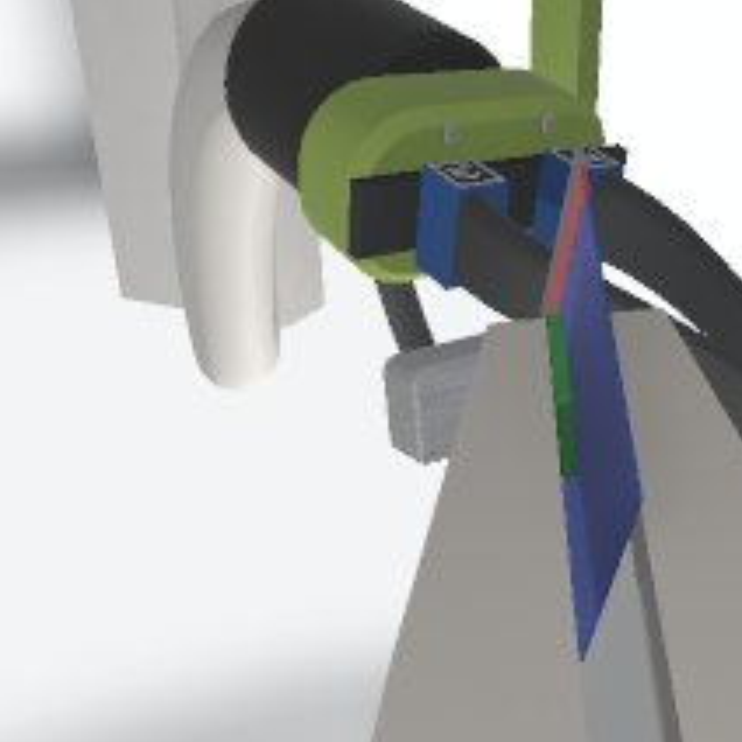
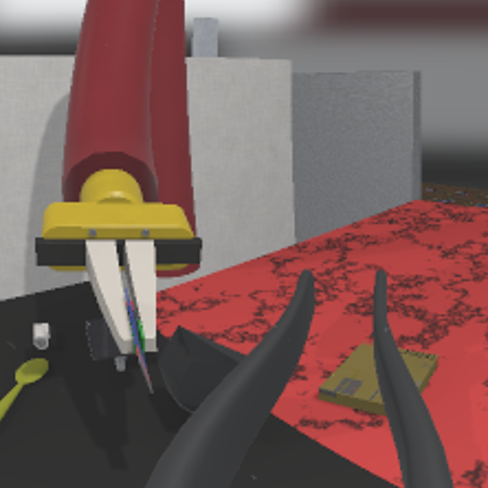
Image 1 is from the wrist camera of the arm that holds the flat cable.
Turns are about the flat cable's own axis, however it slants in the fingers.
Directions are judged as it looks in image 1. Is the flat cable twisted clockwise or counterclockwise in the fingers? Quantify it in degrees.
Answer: Clockwise, 13 degrees

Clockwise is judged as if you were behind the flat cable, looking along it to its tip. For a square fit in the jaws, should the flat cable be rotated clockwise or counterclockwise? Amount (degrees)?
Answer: Counterclockwise, 13 degrees

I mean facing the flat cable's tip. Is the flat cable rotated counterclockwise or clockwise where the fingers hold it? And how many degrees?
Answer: Counterclockwise, 13 degrees
